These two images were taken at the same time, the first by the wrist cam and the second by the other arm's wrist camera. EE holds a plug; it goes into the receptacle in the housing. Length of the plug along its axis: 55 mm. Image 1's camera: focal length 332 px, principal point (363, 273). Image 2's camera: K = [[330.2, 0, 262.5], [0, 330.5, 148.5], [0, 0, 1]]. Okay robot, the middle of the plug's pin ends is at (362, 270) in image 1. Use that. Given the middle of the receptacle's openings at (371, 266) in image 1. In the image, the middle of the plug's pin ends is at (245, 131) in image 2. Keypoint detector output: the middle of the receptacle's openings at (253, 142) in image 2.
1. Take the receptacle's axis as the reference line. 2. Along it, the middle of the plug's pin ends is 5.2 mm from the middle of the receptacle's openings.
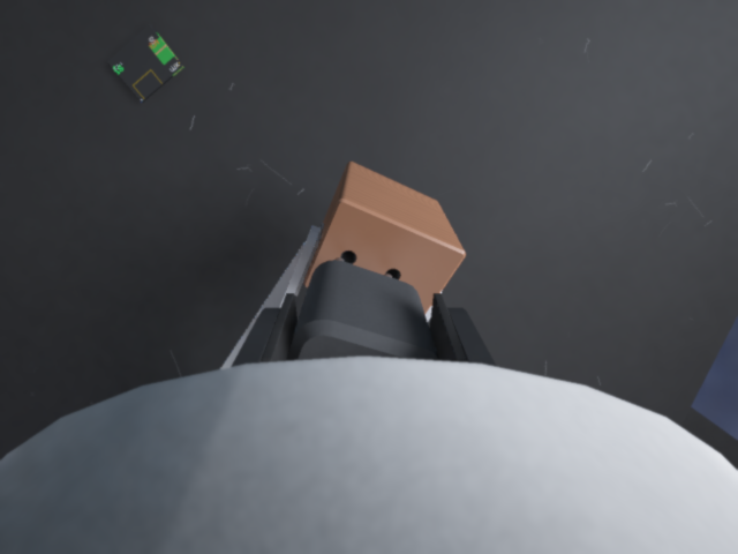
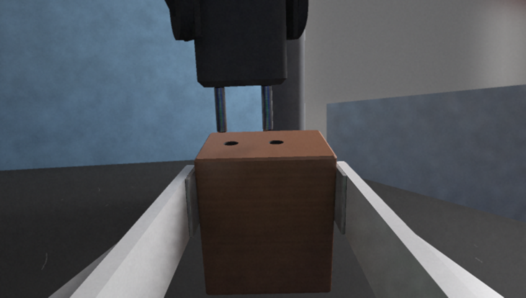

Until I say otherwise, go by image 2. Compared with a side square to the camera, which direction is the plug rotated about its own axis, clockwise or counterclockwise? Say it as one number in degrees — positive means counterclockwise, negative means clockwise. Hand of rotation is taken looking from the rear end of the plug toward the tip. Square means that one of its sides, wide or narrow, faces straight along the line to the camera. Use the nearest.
-0.1
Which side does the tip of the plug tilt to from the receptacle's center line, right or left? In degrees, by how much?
Right, 0.5°
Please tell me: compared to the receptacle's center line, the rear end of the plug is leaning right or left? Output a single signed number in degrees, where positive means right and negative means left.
-0.5
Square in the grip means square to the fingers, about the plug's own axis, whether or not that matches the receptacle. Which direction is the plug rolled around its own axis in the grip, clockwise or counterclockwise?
Clockwise
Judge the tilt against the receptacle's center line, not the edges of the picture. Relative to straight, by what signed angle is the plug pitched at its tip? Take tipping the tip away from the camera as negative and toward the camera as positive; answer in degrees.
+4.8°
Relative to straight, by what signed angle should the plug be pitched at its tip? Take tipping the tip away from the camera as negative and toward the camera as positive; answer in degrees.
-4.8°
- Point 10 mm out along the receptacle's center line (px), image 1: (371, 280)
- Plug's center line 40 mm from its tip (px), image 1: (363, 335)
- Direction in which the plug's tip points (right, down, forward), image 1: [-0.01, -0.44, 0.90]
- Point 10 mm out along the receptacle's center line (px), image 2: (252, 119)
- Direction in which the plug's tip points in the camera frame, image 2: [0.04, 0.98, 0.22]
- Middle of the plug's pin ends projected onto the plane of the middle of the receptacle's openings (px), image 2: (245, 143)
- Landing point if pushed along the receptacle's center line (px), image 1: (363, 263)
